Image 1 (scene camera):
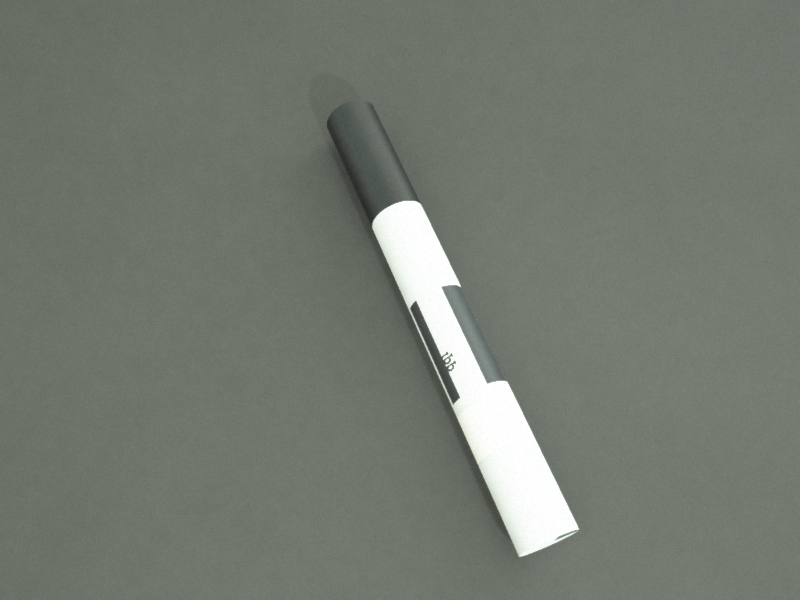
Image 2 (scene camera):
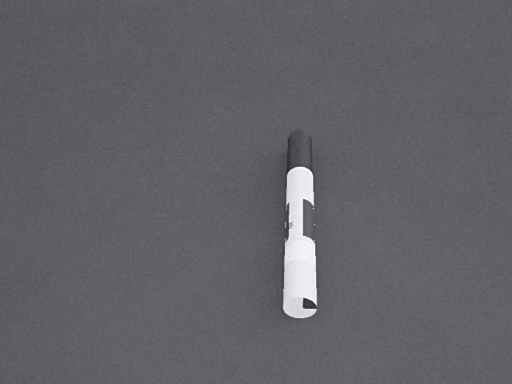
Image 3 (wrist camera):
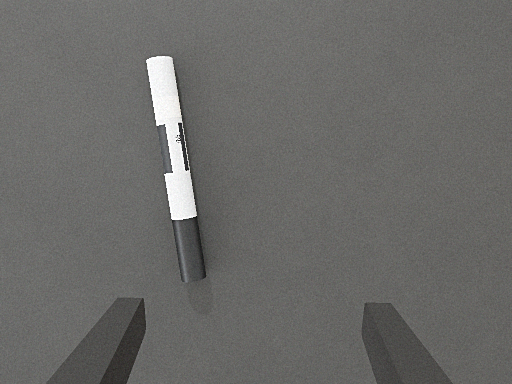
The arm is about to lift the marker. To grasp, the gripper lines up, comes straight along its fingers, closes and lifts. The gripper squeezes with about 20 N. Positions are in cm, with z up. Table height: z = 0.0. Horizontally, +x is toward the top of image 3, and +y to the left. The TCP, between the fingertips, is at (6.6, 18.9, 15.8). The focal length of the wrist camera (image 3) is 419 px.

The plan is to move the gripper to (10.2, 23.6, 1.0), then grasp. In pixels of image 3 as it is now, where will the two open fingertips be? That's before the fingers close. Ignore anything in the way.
(131, 171) and (230, 173)

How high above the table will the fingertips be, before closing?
1.0 cm

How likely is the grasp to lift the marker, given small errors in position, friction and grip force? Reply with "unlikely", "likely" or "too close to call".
likely
